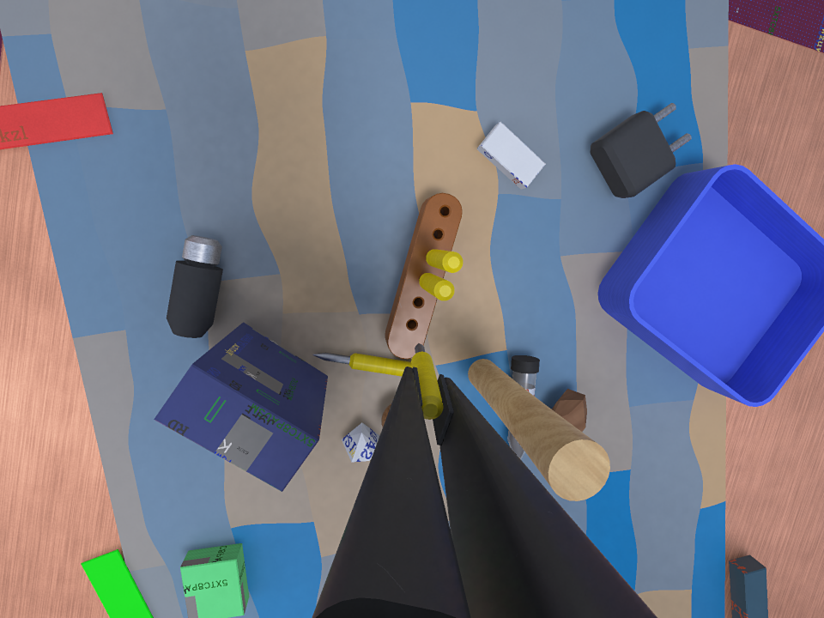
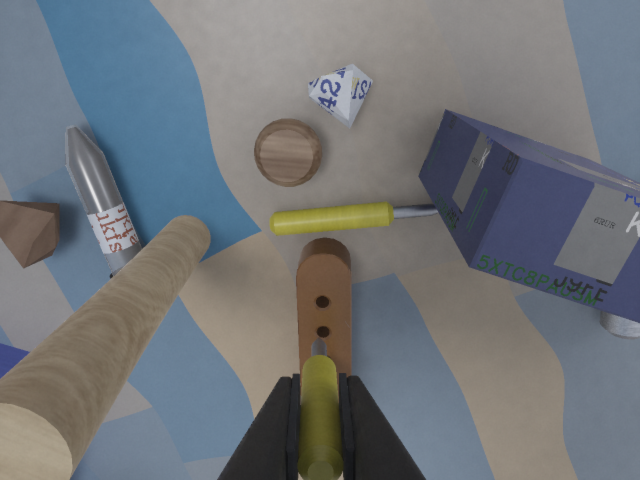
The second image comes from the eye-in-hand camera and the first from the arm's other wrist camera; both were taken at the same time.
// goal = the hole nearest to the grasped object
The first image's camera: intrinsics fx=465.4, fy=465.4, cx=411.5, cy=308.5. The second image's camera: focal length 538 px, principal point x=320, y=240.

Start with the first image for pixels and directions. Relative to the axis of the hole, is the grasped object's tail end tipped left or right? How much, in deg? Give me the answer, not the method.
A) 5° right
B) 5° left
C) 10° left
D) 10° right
B
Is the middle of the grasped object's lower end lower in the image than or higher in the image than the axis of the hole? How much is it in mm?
3 mm lower
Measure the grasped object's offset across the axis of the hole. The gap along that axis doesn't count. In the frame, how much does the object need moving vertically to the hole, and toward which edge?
3 mm, toward the top edge
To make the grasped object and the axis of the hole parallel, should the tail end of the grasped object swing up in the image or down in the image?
Up
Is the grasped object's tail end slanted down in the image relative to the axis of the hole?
Yes
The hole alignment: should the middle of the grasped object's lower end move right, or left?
Right
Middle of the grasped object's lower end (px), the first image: x=418, y=343
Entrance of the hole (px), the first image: x=412, y=324
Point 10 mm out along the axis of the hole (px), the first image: x=414, y=328
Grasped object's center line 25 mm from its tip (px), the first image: x=422, y=364
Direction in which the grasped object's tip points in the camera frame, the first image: [-0.05, -0.27, 0.96]
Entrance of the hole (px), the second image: x=322, y=303
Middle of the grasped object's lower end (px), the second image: x=318, y=338
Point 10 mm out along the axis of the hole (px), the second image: x=321, y=316
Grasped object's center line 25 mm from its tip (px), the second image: x=319, y=375
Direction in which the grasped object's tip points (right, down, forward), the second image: [-0.01, -0.21, 0.98]
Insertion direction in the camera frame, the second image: [0.04, -0.34, 0.94]
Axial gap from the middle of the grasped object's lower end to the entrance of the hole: 31 mm
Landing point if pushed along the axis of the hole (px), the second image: x=322, y=294
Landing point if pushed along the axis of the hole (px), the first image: x=409, y=330
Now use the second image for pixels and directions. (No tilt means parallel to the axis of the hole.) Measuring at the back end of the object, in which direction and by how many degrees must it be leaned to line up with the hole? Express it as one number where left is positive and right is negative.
+2°
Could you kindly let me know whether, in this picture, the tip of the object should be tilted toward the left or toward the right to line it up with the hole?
The tip should be tilted toward the right.
